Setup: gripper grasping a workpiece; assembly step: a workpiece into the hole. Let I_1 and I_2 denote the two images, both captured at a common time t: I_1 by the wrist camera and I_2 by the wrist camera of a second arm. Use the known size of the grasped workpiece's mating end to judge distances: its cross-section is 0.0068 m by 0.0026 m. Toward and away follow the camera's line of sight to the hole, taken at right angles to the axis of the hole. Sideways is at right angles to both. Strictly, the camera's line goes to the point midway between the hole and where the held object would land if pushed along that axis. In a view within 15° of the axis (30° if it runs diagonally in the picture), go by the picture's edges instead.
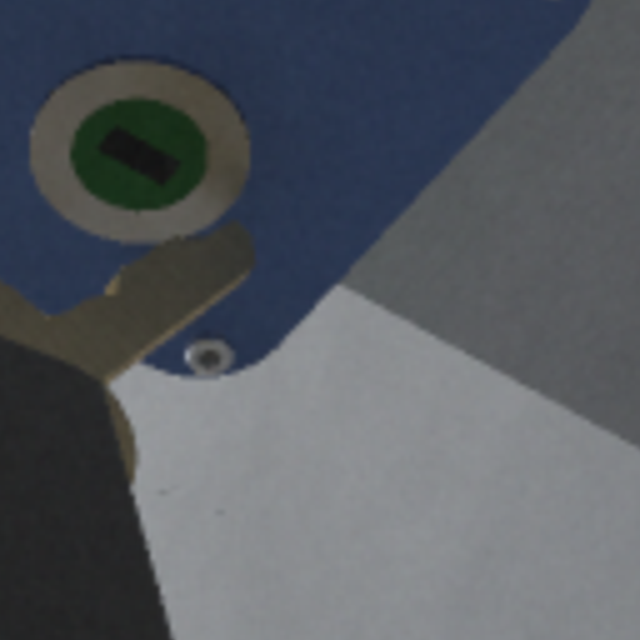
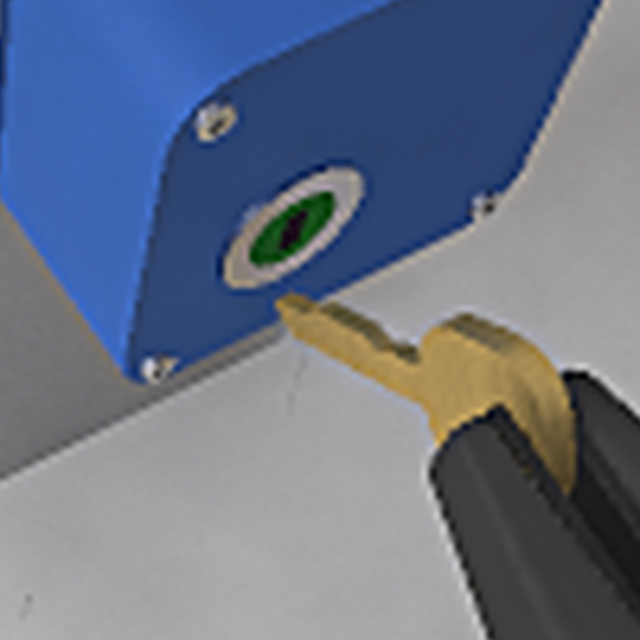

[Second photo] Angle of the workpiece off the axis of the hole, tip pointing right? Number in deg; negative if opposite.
-16
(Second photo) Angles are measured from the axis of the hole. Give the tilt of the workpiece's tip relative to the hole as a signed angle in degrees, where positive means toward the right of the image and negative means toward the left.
-16°
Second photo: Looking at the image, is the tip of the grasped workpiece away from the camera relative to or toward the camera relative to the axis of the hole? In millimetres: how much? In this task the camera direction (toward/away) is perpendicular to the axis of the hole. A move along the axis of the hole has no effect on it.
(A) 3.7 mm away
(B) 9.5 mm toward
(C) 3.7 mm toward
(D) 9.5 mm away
D
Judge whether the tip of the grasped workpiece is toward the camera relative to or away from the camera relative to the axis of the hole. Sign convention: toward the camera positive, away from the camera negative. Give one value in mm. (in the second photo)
-9.5
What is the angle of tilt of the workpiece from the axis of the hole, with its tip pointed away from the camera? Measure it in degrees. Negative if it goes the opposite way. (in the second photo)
29
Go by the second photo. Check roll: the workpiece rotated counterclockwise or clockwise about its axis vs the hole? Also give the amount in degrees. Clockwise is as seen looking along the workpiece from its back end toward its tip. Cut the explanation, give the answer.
1 degree counterclockwise
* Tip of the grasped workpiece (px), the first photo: (235, 237)
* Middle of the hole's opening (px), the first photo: (139, 155)
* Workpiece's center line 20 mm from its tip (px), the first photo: (128, 311)
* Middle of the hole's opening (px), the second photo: (292, 230)
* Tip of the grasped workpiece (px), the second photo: (285, 302)
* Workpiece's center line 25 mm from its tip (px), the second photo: (406, 366)
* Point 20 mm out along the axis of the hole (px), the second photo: (384, 349)
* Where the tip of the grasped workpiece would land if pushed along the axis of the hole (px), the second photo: (271, 284)
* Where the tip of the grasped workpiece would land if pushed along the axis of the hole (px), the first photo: (235, 215)
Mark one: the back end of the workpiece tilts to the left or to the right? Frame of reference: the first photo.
left
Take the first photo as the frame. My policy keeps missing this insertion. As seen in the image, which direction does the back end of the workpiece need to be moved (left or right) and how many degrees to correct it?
Right, 27 degrees
